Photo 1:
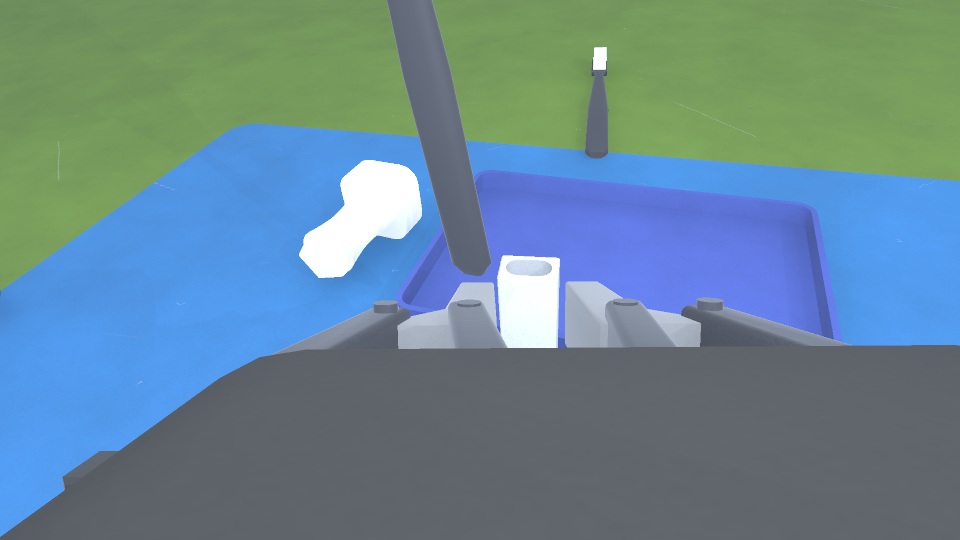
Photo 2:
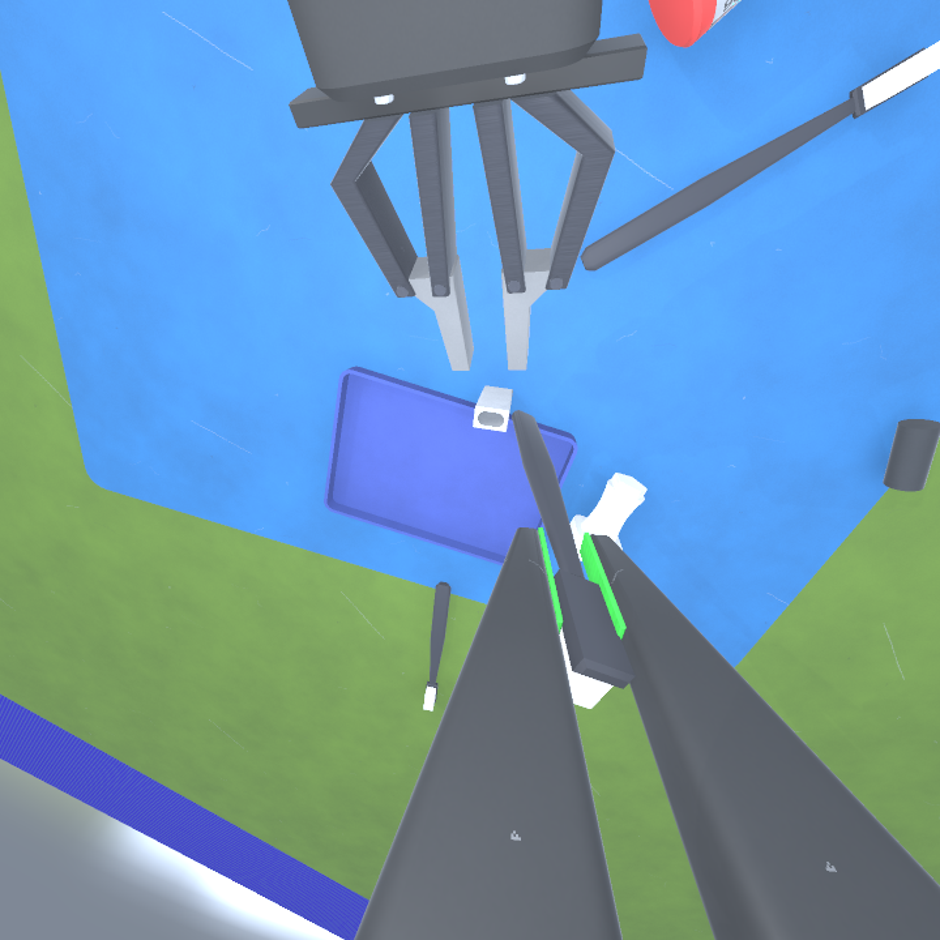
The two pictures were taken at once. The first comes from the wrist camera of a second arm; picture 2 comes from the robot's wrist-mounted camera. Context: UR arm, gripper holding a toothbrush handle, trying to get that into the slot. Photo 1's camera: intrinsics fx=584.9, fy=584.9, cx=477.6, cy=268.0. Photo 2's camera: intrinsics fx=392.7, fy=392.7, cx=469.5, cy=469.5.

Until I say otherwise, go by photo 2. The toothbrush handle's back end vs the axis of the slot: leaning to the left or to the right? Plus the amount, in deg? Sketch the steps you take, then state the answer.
Leading end at (522, 416)
50 mm back along its center line: (534, 454)
If it were straight, that would be at (520, 452)
The difference has a component of 14.3 px to the right
At about 2.44 px/mm, that's 14.3 / 2.44 = 5.9 mm
Its back end leans asin(5.9 / 50) = 7° that way, so its leading end points to the left
Answer: 7° right
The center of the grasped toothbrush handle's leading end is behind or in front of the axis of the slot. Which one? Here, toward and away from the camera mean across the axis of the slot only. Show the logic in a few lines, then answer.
Photo 2: leading end at (522, 416), slot at (490, 419)
Photo 1: leading end at (473, 271), slot at (528, 267)
Let g be the gap along the axis, d the offset away from photo 2's camera, and s the offset to the right in photo 2
s ≈ 16.5 mm
In photo 2 it looks -6.1 mm out along the axis: 0.31 g + 0.94 d - 0.12 s = -6.1
In photo 1 it looks -0.8 mm out along the axis: 0.78 g + 0.62 d + 0.08 s = -0.8
Solving: g = 1.0 mm, d = -4.7 mm
Answer: in front
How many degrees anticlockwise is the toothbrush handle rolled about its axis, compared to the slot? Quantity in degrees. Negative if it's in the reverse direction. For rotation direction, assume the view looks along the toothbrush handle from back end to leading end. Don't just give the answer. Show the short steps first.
Across its leading end, its midline runs from (516, 413) to (529, 419)
Matched to the slot, that would run from (515, 415) to (530, 417)
So it's rolled about 18° clockwise
Answer: -18
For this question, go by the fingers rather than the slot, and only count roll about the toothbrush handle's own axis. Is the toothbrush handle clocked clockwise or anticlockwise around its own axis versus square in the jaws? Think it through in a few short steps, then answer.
Across its leading end, its midline runs from (516, 413) to (529, 419)
Square in the fingers, that would run from (515, 415) to (530, 417)
So it's rolled about 20° clockwise
Answer: clockwise
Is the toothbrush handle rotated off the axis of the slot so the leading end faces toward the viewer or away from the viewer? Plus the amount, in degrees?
0°
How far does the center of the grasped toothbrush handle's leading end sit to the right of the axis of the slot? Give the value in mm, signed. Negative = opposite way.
16.5
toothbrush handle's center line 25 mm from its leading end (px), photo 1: (457, 202)
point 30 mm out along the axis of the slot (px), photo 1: (527, 183)
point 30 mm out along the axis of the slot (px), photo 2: (485, 438)
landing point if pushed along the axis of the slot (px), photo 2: (522, 415)
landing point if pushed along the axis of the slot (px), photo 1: (474, 274)
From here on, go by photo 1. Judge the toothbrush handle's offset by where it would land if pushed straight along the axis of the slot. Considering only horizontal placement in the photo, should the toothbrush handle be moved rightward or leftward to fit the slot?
It should be moved rightward.
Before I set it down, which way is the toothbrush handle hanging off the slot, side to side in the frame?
Left
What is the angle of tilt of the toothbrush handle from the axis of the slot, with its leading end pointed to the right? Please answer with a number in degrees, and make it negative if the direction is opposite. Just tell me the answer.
7
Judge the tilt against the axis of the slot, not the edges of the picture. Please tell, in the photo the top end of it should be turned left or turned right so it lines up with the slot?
right
